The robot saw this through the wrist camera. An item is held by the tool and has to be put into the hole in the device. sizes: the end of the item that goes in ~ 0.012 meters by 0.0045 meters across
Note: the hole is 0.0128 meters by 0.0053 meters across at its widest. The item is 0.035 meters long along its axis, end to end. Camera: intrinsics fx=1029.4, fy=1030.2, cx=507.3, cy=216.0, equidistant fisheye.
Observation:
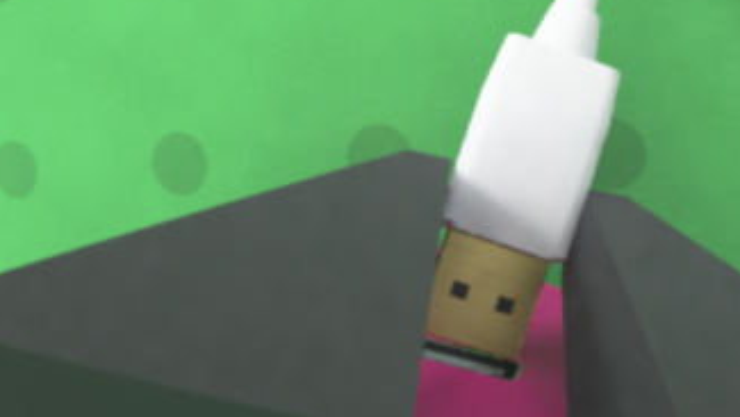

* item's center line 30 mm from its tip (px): [548, 95]
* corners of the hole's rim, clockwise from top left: [415, 336], [521, 364], [512, 380], [402, 351]
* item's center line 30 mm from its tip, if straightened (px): [515, 83]
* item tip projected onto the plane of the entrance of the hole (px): [461, 358]
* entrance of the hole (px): [462, 358]
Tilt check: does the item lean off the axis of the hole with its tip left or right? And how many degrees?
left, 8°
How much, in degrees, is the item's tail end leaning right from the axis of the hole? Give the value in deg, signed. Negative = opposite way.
8
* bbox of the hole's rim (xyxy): [402, 336, 521, 380]
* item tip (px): [464, 345]
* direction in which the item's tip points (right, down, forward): [-0.32, 0.94, -0.08]
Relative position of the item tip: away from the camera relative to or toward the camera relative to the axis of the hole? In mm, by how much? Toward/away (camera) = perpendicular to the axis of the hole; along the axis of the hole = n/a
0.0 mm
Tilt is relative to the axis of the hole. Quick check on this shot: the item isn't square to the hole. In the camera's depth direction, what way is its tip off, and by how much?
Toward the camera, 19°
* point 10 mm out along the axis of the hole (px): [478, 275]
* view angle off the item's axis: 87°
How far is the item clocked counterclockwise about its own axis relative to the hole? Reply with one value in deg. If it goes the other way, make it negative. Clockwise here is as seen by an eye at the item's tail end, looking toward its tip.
13
